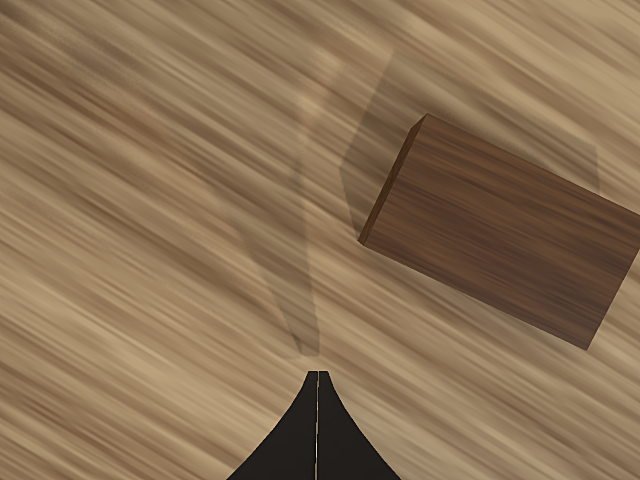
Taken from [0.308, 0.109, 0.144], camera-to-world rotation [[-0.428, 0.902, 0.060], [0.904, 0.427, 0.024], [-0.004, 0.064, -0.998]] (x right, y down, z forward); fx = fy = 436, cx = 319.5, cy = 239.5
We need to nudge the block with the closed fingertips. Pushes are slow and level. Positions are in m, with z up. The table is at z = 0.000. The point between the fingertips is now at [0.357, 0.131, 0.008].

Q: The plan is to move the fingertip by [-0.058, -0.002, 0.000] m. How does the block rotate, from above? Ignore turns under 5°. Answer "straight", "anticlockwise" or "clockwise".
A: clockwise

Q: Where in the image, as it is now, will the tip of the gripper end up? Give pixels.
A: [393, 212]

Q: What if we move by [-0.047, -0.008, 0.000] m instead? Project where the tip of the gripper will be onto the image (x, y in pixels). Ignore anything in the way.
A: [359, 235]

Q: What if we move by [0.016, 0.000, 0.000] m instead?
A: [297, 423]
